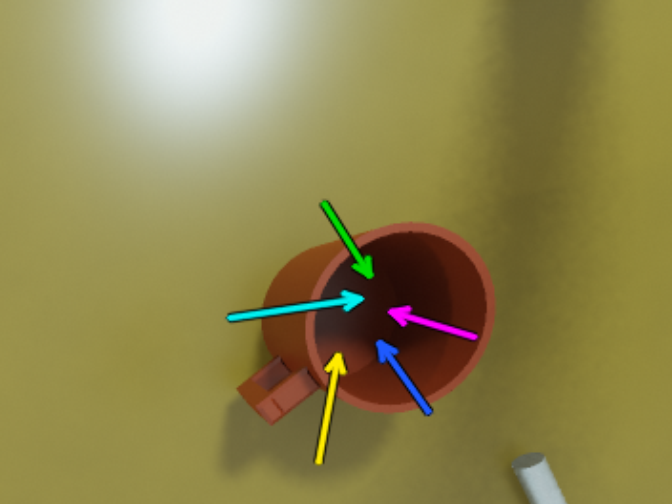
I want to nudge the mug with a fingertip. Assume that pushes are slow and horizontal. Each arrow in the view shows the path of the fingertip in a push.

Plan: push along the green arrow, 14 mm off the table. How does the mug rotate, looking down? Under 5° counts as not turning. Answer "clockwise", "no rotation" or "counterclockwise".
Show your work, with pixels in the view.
The push goes from (324, 203) to (369, 275).
In the view, it goes mostly down.
The center of mass is at (344, 325). Projected to the push's height, it's at (329, 323).
The push's line passes right of the center of mass.
Pushing down, right of the center of mass, turns it clockwise.
Answer: clockwise
